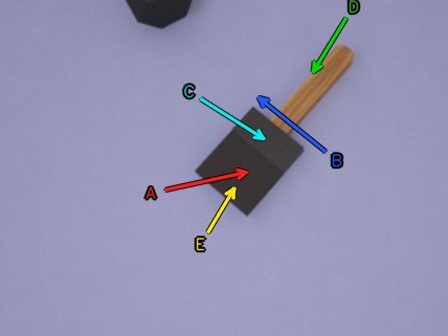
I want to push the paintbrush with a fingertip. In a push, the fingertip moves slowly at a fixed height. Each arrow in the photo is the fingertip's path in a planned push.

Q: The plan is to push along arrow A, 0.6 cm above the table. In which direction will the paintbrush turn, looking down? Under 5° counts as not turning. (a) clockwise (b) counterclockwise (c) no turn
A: b
